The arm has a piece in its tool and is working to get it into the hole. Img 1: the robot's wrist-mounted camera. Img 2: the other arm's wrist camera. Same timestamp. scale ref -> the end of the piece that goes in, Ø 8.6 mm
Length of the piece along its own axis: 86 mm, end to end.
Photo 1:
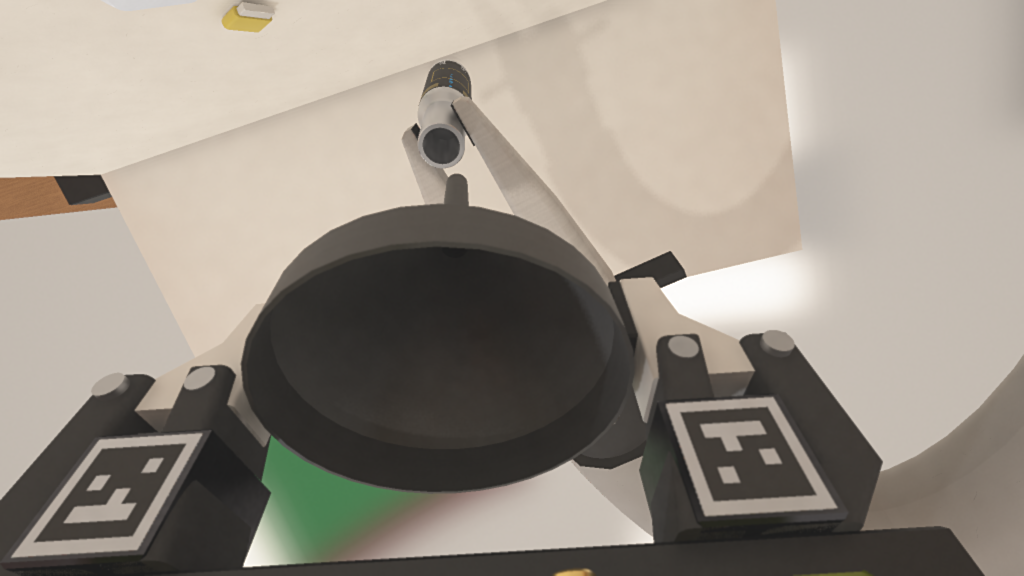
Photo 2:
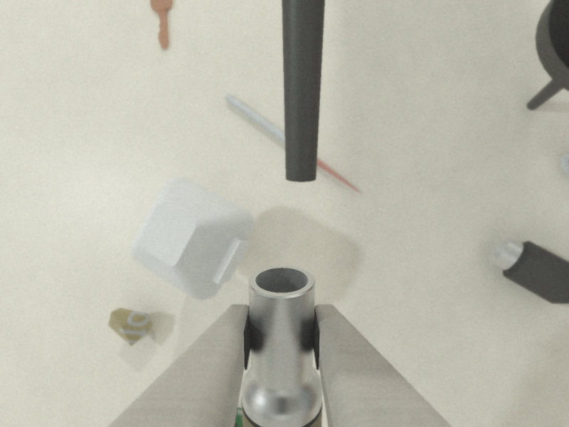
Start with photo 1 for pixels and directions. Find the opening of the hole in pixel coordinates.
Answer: (441, 146)
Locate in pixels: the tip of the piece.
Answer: (457, 183)
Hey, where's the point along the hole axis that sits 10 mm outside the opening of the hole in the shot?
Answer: (440, 156)
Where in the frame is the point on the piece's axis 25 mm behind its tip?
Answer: (455, 221)
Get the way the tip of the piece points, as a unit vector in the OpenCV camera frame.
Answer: [-0.08, -0.62, 0.78]
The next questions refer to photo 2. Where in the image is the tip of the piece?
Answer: (300, 178)
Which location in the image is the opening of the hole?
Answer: (281, 279)
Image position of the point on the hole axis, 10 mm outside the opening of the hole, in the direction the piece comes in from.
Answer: (281, 243)
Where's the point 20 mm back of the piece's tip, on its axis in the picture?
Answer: (302, 83)
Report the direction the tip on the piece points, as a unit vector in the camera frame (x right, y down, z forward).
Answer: [0.00, 0.95, 0.30]
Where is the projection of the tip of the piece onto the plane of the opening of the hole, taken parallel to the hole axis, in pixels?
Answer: (299, 288)
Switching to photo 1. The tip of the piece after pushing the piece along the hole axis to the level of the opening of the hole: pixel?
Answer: (458, 151)
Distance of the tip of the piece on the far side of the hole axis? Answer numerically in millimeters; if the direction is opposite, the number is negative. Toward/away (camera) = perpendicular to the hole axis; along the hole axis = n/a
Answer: +1
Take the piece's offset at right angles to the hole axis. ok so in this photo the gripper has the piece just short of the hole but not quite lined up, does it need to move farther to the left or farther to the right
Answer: farther to the left
